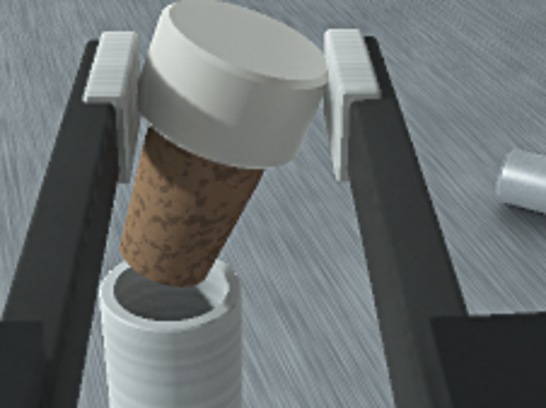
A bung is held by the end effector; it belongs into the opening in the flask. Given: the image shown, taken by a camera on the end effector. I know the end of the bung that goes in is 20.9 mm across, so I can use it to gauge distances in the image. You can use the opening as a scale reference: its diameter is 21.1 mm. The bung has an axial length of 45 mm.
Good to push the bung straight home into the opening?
No. Tilt the bung's tail end 20° left, pivoting on its leading end. Move the bung 0.9 mm right and 1.2 mm farther from the camera. Then push it straight in.
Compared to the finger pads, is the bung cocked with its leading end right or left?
Left
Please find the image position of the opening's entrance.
(170, 287)
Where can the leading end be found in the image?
(164, 257)
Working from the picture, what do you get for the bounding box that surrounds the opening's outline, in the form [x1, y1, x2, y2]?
[113, 255, 228, 321]
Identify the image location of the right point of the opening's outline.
(228, 284)
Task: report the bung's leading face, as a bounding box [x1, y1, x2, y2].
[119, 229, 208, 286]
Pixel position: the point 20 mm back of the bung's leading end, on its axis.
(200, 165)
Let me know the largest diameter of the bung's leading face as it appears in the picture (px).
93
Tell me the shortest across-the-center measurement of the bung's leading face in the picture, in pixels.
50
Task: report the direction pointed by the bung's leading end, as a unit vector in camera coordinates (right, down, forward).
[-0.33, 0.86, 0.38]
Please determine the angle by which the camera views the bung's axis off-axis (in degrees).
57
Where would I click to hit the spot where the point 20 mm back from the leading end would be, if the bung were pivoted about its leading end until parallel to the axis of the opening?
(159, 159)
